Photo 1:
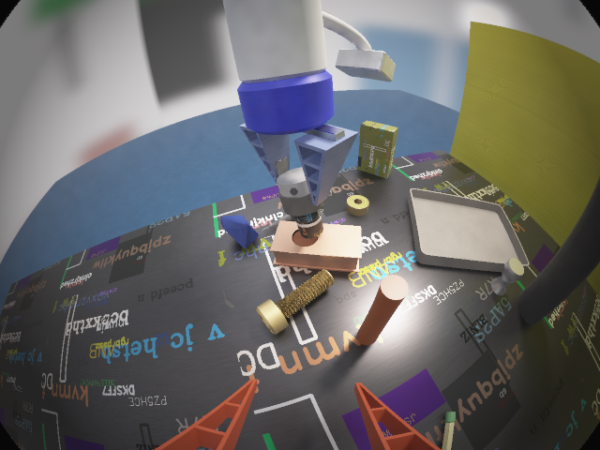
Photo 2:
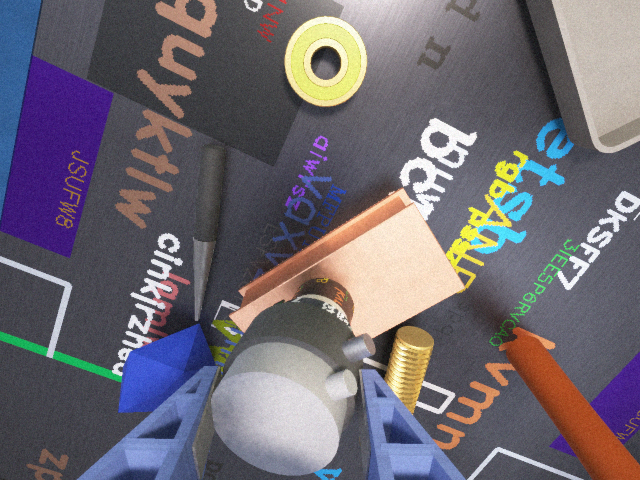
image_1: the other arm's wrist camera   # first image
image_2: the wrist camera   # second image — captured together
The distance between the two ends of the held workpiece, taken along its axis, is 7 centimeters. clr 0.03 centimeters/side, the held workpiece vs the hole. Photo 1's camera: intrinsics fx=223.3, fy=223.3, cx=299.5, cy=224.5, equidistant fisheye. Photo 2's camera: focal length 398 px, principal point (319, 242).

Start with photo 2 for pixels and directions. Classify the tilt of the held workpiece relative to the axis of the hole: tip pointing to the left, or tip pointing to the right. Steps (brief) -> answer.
Tip at (324, 303)
50 mm back along its center line: (291, 380)
If it were straight, that would be at (326, 381)
The difference has a component of 34.5 px to the left
At about 2.96 px/mm, that's 34.5 / 2.96 = 11.7 mm
Its back end leans asin(11.7 / 50) = 14° that way, so its tip points to the right
=> Right
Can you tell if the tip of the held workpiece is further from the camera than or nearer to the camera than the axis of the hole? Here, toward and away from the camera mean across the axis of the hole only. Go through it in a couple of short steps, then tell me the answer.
Photo 2: tip at (324, 303), hole at (319, 317)
Photo 1: tip at (311, 231), hole at (305, 236)
Let g be the gap along the axis, d the offset away from photo 2's camera, and s the offset to the right in photo 2
s ≈ 2.4 mm
In photo 2 it looks -6.0 mm out along the axis: 0.54 g + 0.84 d - 0.01 s = -6.0
In photo 1 it looks 5.7 mm out along the axis: 0.69 g - 0.51 d - 0.51 s = 5.7
Solving: g = 3.2 mm, d = -9.2 mm
=> Nearer
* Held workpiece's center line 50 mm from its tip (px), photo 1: (301, 192)
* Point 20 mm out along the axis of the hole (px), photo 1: (304, 223)
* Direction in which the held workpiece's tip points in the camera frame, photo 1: [0.24, 0.80, 0.55]
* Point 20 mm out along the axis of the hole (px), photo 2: (319, 343)
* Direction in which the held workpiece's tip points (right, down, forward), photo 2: [0.23, -0.38, 0.89]
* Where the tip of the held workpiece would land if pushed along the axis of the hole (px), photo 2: (324, 299)
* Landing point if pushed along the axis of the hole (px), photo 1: (311, 233)
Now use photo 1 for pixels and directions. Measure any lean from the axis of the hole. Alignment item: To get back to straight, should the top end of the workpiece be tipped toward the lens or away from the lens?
The top end should be tipped 9° toward the lens.
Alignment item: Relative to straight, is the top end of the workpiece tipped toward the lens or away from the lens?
The top end is tipped 9° away from the lens.
